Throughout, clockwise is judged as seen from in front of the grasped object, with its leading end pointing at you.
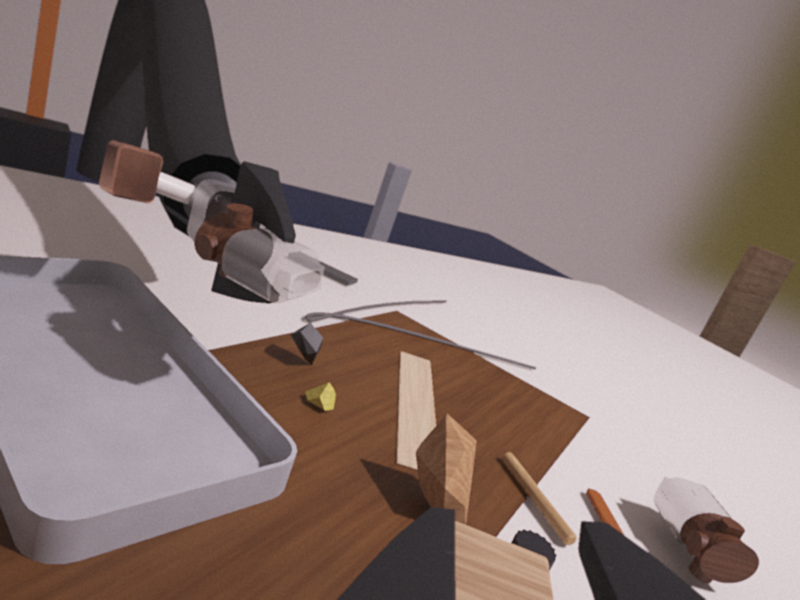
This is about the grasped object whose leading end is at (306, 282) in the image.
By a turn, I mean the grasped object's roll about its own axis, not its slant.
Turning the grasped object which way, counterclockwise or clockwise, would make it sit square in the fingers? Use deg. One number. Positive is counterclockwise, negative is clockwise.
-9
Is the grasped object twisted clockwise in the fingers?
No
